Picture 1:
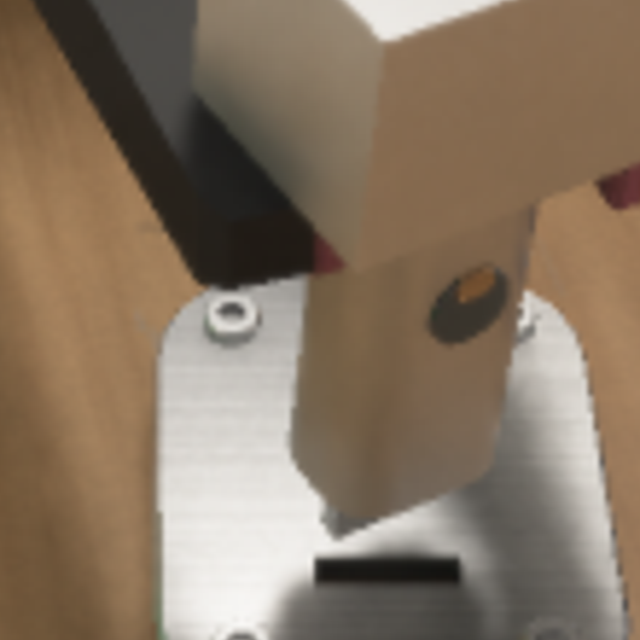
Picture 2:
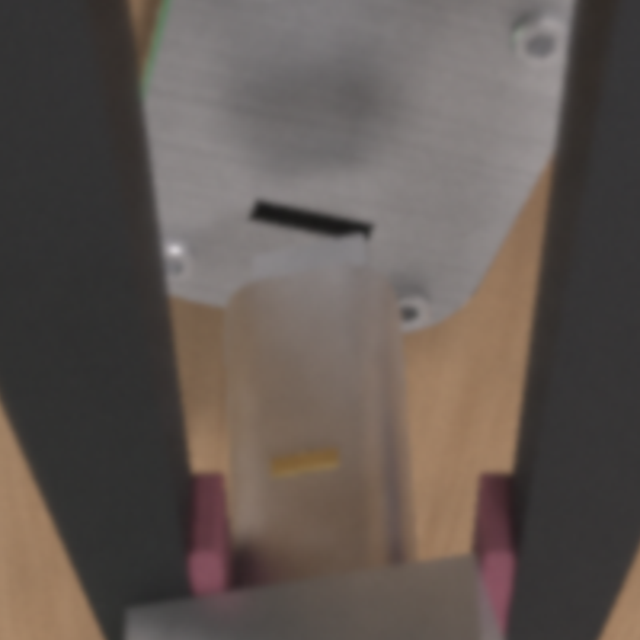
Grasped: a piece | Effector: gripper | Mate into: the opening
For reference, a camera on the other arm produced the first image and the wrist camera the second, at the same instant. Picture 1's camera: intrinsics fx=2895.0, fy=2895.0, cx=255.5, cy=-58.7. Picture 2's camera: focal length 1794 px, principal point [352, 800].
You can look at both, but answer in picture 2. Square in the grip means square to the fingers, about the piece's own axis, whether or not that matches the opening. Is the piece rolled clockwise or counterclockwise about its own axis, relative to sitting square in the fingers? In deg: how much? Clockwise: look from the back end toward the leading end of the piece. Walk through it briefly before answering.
Across its leading end, its midline runs from [258, 260] to [363, 239]
Square in the fingers, that would run from [256, 252] to [365, 248]
So it's rolled about 13° counterclockwise
Answer: counterclockwise, 13 degrees
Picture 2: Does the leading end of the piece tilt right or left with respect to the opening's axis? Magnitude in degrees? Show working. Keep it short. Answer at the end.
Leading end at [310, 250]
30 mm back along its center line: [326, 589]
If it were straight, that would be at [306, 587]
The difference has a component of 20.3 px right
At about 14.19 px/mm, that's 20.3 / 14.19 = 1.4 mm
Its back end leans asin(1.4 / 30) = 3° that way, so its leading end points left
Answer: left, 3 degrees
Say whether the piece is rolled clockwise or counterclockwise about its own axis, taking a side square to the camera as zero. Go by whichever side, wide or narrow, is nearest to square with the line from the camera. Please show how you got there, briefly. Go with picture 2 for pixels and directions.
Across its leading end, its midline runs from [258, 260] to [363, 239]
Square to the camera, that would run from [256, 252] to [365, 248]
So it's rolled about 13° counterclockwise
Answer: counterclockwise
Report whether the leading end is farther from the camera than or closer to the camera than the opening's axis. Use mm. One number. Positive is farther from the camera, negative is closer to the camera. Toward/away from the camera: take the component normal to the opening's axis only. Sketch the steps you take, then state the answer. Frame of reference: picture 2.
Picture 2: leading end at [310, 250], opening at [312, 222]
Picture 1: leading end at [382, 510], opening at [388, 570]
Let g be the gap along the axis, d the offset away from picture 2's camera, and s the offset to the right in picture 2
s ≈ -0.1 mm
In picture 2 it looks 2.1 mm out along the axis: 0.75 g + 0.66 d = 2.1
In picture 1 it looks 3.8 mm out along the axis: 0.65 g - 0.71 d + 0.29 s = 3.8
Solving: g = 4.2 mm, d = -1.6 mm
Answer: -1.6
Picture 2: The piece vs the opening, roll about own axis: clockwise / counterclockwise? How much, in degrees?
counterclockwise, 30 degrees
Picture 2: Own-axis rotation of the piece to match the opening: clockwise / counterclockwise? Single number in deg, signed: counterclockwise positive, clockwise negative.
-30
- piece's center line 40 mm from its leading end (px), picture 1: [451, 38]
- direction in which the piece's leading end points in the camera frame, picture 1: [-0.07, 0.79, 0.60]
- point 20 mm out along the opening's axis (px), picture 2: [309, 433]
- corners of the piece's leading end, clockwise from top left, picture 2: [255, 254], [361, 233], [365, 246], [260, 266]
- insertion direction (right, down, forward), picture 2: [0.00, -0.91, 0.40]
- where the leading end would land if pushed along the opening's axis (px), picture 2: [311, 208]
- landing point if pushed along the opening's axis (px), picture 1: [379, 552]
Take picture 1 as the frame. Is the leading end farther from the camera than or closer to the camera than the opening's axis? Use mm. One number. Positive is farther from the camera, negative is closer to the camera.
1.4
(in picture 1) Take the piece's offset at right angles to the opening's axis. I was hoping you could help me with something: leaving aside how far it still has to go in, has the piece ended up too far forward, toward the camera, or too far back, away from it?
back
